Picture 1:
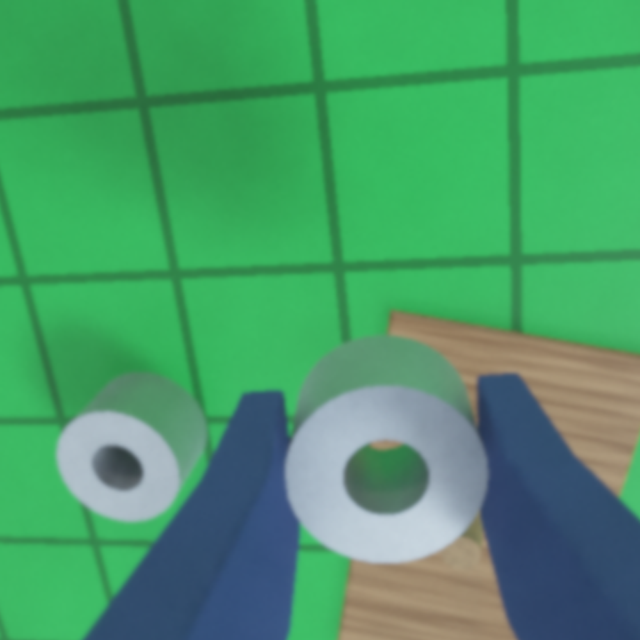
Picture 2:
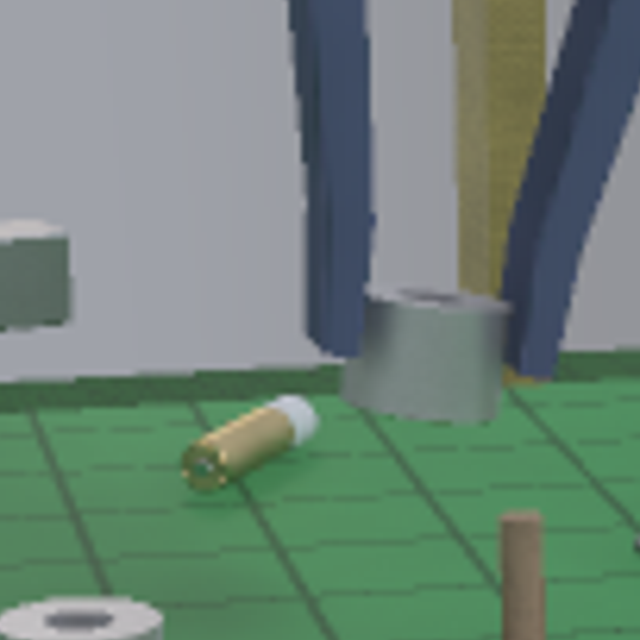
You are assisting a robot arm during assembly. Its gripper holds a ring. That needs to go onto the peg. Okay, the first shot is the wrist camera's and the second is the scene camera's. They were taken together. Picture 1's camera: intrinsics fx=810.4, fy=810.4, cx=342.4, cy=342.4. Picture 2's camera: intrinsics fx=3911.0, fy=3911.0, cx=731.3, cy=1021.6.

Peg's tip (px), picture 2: [521, 516]
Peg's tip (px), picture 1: [461, 553]
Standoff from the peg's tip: 11 mm
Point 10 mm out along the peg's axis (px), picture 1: [459, 591]
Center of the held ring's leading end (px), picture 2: [419, 408]
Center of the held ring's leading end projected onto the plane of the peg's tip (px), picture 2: [420, 470]
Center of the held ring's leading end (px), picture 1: [383, 415]
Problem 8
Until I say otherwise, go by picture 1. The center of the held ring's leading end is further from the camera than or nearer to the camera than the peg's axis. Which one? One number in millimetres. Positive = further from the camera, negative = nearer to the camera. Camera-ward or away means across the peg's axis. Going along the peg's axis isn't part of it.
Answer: -32
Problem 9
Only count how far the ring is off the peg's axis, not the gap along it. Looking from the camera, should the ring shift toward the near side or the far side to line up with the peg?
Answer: Far side
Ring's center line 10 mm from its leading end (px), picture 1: [384, 446]
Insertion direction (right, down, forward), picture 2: [0.00, 0.93, 0.37]
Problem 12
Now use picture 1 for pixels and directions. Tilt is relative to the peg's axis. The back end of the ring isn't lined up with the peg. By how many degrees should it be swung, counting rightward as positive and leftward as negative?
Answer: -7.8°
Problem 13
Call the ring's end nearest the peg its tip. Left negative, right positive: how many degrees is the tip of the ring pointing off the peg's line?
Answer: -7.8°
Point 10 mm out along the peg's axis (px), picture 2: [520, 455]
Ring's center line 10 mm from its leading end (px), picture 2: [425, 348]
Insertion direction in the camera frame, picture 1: [0.17, -0.41, 0.90]
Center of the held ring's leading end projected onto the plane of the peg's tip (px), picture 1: [390, 384]
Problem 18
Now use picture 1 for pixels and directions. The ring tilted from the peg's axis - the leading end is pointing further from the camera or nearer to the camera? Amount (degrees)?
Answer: 3.7° further
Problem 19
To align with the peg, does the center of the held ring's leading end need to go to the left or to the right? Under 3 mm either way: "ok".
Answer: Right
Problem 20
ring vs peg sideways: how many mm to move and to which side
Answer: 16 mm, right
